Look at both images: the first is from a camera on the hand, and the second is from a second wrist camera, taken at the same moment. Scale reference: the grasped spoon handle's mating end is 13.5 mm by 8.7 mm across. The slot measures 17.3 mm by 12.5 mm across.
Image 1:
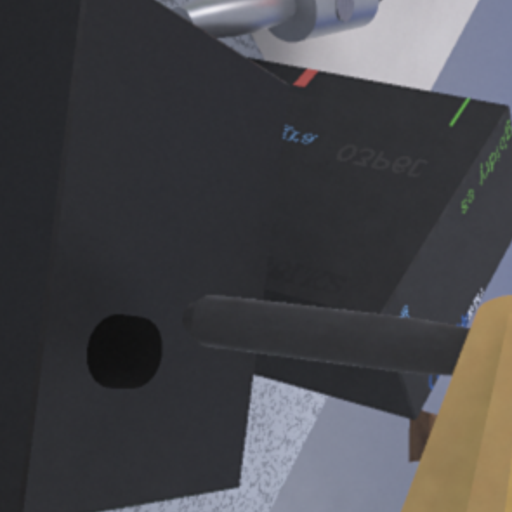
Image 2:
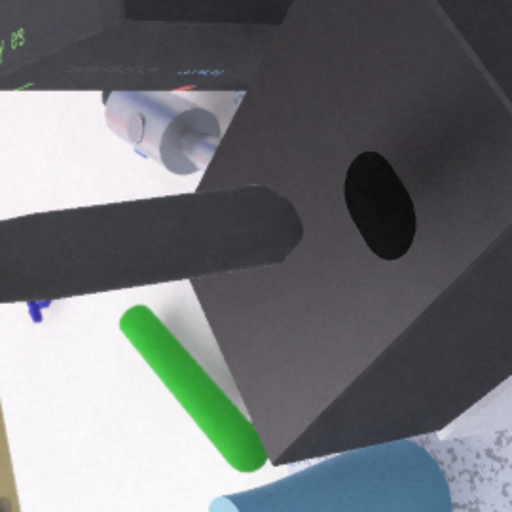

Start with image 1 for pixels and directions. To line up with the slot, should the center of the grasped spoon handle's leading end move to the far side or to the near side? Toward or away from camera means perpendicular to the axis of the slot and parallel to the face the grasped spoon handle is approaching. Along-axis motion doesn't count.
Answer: near side

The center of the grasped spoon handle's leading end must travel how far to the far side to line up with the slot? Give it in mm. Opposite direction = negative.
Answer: -3.8
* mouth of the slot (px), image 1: (126, 351)
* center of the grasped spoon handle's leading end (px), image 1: (198, 319)
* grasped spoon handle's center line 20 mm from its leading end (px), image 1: (302, 332)
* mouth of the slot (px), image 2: (378, 205)
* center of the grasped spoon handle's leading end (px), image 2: (288, 221)
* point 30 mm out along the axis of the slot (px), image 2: (197, 231)
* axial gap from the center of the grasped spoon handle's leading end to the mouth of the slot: 10.1 mm
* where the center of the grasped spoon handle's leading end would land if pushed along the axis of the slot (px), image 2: (344, 213)
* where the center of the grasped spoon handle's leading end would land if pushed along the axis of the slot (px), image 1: (148, 313)

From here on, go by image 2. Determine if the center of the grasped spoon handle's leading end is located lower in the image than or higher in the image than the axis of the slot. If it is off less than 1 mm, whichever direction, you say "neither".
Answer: neither
